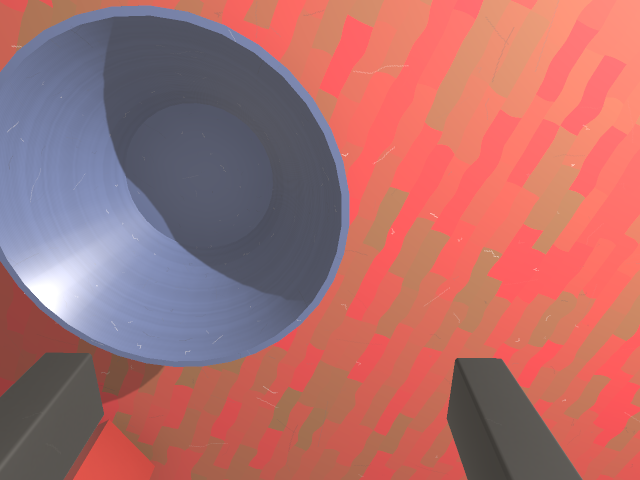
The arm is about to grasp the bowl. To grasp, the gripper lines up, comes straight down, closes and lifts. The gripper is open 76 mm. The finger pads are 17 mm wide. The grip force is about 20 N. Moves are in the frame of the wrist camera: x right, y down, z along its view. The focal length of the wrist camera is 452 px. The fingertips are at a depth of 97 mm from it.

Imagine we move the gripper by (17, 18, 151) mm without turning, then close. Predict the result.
A finger hits the bowl on the way in.
